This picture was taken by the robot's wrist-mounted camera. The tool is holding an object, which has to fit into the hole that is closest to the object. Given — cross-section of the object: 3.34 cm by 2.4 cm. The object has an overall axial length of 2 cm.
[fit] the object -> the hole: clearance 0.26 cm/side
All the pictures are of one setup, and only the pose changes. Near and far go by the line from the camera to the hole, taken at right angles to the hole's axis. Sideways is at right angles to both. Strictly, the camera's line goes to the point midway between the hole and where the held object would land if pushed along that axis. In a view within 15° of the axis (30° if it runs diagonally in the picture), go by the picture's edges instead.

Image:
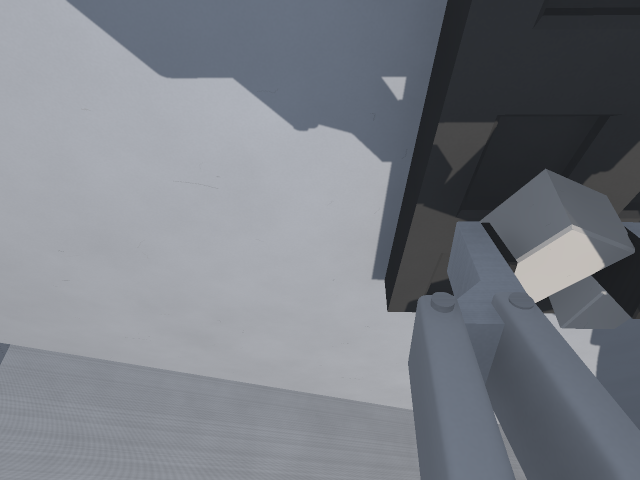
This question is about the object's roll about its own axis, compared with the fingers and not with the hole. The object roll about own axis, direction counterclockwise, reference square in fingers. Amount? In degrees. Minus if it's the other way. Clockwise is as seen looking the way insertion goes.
-26
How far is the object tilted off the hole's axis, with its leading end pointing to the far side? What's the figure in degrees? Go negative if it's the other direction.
0
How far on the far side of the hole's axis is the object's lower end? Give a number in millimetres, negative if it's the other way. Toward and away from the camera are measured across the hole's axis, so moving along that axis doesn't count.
6.4
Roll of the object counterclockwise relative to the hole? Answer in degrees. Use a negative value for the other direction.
-26

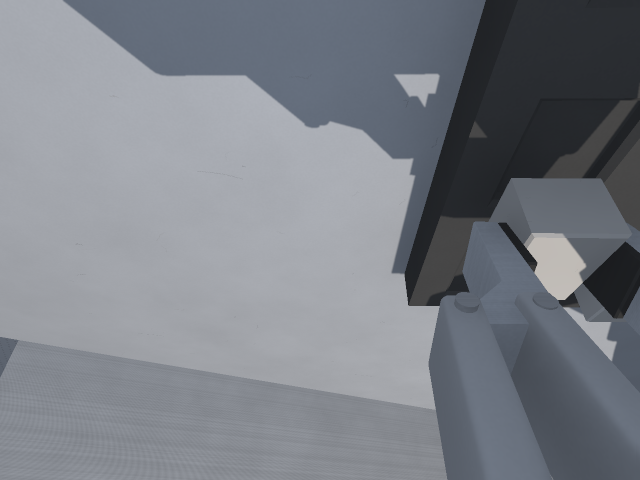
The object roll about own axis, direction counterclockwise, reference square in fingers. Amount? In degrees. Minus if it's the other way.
0
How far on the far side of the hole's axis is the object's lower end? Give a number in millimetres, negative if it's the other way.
3.3
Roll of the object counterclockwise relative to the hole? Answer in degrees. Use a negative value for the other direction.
0

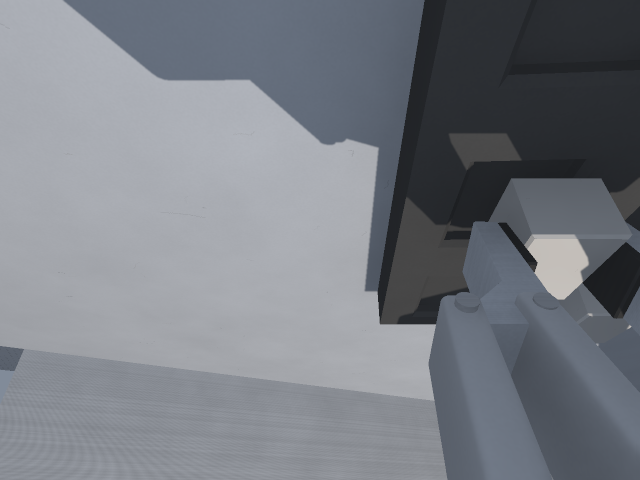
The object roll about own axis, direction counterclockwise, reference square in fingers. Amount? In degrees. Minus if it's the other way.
0
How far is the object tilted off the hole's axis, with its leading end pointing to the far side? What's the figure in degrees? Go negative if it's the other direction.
2
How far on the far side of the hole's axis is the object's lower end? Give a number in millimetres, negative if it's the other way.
5.0
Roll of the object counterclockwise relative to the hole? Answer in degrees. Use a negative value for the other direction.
-2

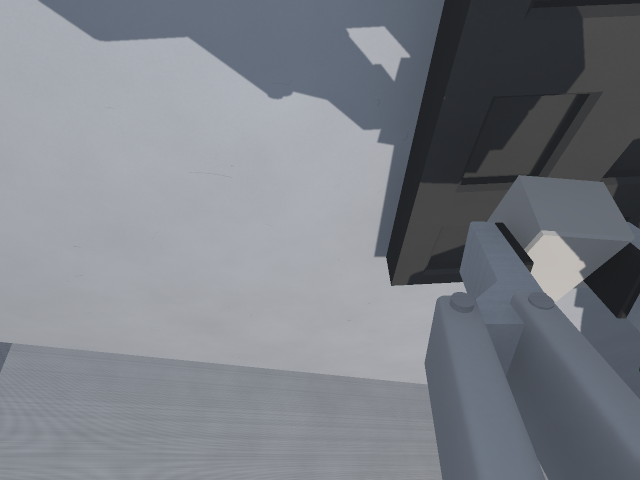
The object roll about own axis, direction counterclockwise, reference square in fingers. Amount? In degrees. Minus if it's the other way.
-6
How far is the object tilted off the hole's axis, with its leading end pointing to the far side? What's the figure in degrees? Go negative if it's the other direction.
4
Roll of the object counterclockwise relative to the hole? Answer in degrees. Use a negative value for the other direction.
-6
